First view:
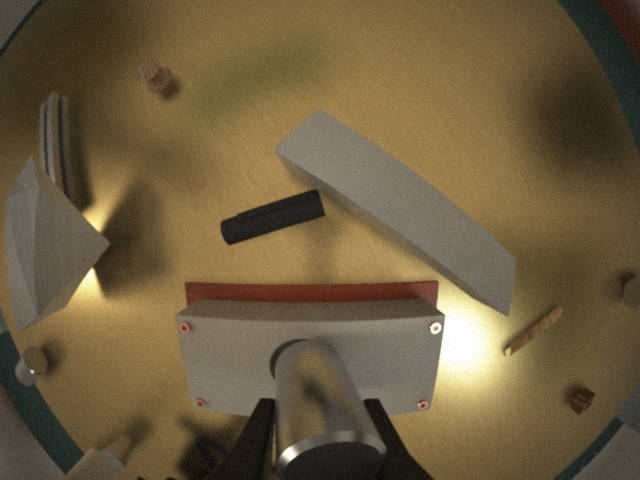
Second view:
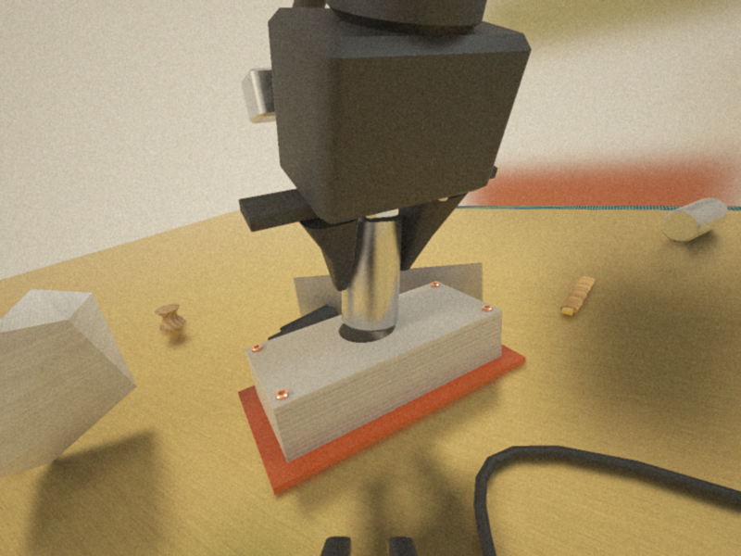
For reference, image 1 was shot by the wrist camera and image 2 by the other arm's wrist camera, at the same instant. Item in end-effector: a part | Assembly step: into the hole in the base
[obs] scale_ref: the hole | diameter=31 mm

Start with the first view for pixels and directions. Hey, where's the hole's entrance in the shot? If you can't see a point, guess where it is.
(302, 368)
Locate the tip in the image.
(309, 367)
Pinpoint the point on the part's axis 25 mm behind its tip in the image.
(316, 401)
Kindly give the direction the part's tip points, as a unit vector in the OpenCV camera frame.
[-0.14, -0.07, 0.99]
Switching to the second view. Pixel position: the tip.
(370, 321)
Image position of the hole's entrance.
(367, 327)
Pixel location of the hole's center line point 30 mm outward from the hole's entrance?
(359, 276)
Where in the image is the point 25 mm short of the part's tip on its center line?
(370, 277)
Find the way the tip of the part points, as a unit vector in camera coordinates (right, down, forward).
[-0.01, 0.95, 0.31]
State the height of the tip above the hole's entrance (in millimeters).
2.1
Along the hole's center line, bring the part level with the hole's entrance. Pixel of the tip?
(370, 324)
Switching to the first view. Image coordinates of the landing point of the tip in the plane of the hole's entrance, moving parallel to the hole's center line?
(309, 365)
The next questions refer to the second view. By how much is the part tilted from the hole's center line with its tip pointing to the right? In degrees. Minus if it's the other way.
-8
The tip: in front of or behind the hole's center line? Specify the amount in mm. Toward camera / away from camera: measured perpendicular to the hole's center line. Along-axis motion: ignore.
2.7 mm behind
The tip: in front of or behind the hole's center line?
Behind
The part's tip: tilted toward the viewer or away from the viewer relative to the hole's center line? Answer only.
Toward
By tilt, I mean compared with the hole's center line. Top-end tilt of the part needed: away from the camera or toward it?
The top end needs tilting 3° toward the camera.
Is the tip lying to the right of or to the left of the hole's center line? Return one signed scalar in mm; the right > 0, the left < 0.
+2.1
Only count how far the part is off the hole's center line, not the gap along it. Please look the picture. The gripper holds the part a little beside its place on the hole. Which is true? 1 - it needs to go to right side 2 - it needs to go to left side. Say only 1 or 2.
2
